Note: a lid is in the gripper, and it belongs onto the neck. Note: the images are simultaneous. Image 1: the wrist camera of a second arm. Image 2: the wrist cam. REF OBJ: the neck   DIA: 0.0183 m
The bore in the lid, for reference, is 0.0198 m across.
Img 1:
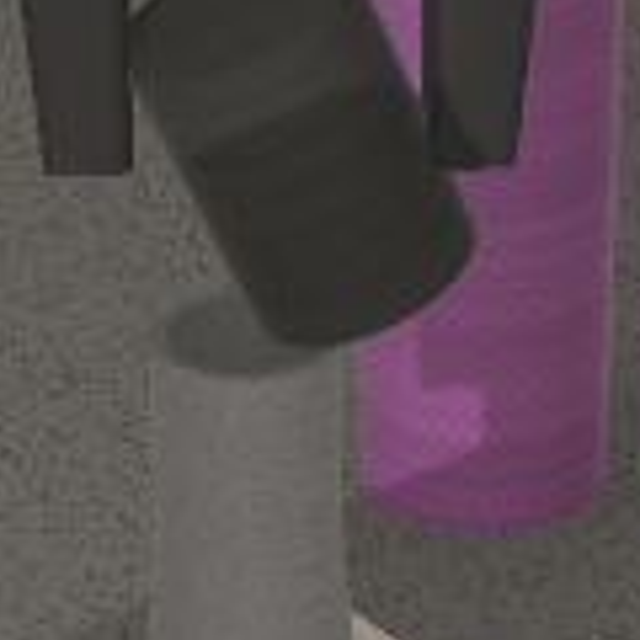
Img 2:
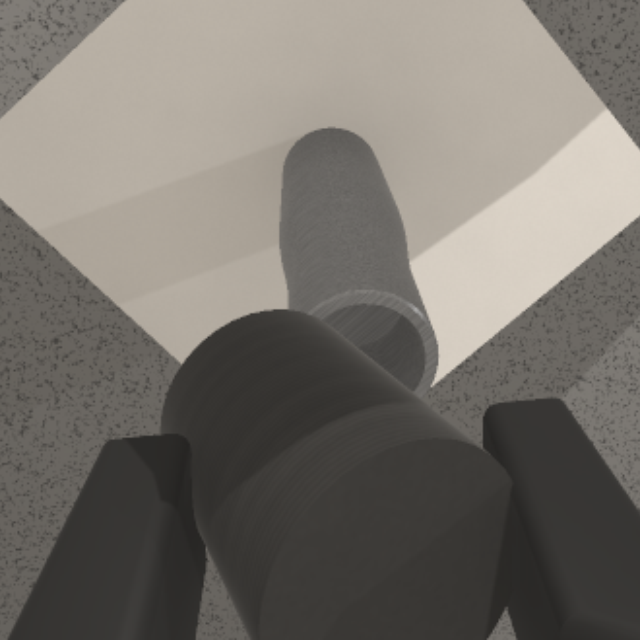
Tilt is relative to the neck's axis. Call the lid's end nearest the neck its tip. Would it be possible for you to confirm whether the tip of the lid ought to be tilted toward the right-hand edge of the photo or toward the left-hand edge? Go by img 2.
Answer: It ought to be tilted toward the right-hand edge.
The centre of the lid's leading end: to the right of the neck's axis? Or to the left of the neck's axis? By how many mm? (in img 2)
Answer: Left, 11.6 mm
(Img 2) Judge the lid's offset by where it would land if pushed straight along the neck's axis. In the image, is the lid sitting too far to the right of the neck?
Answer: No
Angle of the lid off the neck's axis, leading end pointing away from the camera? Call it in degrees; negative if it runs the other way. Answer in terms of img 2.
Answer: 4
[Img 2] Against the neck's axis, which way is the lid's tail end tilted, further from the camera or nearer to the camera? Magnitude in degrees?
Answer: Nearer, 4°
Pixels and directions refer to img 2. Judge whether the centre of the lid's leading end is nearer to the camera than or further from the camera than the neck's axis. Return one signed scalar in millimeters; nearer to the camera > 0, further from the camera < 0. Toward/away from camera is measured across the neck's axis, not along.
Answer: -1.9
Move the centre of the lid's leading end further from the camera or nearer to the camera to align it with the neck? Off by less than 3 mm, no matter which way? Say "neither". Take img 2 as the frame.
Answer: neither
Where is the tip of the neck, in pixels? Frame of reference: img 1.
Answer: (243, 333)
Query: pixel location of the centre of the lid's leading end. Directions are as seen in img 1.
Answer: (364, 270)
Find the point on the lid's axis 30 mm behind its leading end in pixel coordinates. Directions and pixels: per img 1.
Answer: (238, 15)
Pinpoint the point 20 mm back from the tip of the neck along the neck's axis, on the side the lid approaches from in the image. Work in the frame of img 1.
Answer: (238, 146)
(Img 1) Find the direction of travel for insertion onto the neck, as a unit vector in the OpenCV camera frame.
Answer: [-0.02, 0.87, 0.49]
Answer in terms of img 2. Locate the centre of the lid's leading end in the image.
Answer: (264, 409)
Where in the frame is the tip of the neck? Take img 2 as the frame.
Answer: (363, 362)
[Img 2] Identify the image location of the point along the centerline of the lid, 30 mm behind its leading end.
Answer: (396, 574)
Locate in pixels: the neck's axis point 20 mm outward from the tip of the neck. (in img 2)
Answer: (381, 466)
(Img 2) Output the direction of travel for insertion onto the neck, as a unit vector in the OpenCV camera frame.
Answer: [-0.09, -0.26, 0.96]
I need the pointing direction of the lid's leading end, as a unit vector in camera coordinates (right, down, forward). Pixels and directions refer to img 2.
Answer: [-0.46, -0.16, 0.87]
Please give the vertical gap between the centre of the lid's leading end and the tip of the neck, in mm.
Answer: 5.5 mm
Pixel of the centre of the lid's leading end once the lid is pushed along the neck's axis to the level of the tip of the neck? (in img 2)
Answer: (266, 383)
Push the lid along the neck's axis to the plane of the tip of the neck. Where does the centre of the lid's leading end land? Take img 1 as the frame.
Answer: (365, 321)
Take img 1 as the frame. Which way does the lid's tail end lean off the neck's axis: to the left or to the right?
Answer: Left
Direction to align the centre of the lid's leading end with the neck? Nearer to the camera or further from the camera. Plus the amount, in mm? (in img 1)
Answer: Nearer, 1.9 mm
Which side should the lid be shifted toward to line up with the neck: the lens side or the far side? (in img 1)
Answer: the lens side
